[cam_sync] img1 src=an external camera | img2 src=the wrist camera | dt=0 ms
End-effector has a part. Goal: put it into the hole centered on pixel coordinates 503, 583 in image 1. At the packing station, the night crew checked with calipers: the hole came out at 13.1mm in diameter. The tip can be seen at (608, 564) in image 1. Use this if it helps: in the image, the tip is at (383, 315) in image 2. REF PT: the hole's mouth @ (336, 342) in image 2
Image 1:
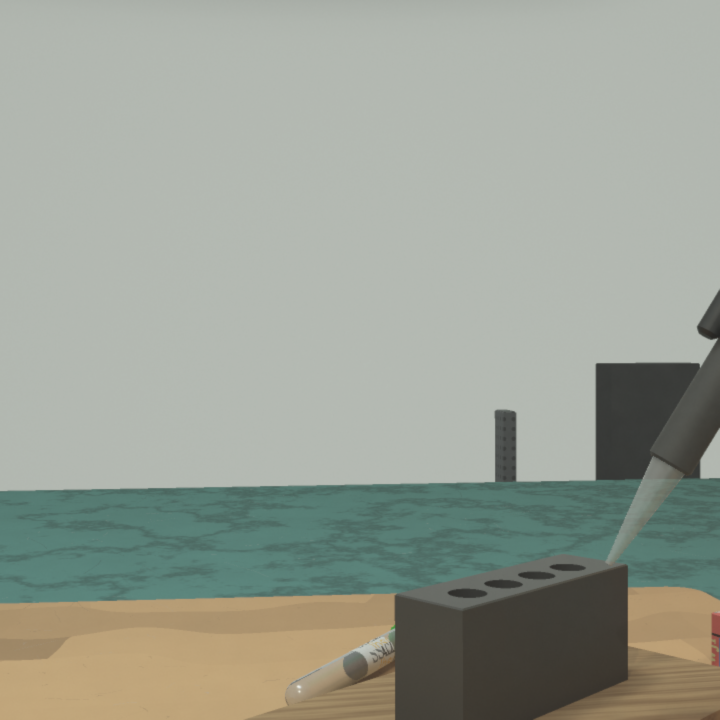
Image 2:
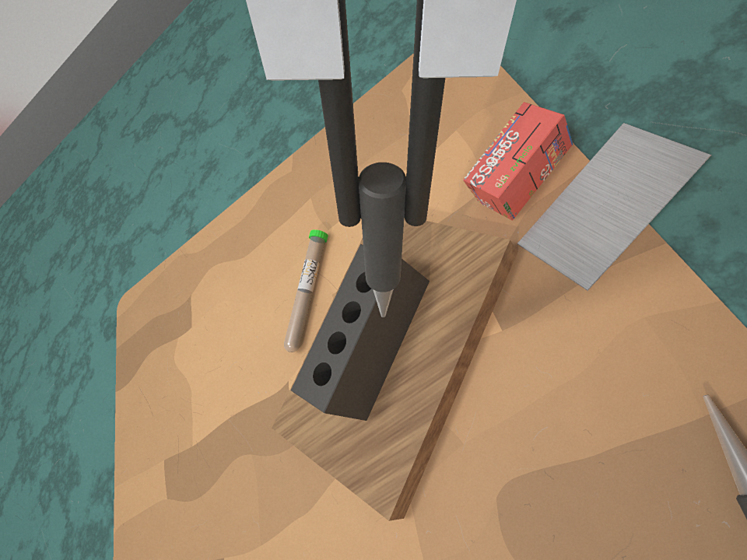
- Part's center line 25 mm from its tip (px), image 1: (646, 501)
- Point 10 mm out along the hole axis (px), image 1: (503, 554)
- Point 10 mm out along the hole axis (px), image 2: (326, 338)
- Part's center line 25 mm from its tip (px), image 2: (383, 292)
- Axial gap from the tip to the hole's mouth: 6.9 mm
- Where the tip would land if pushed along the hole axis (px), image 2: (389, 318)
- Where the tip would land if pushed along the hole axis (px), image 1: (608, 584)
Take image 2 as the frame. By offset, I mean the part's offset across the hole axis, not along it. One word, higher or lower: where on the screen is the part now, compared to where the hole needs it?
higher
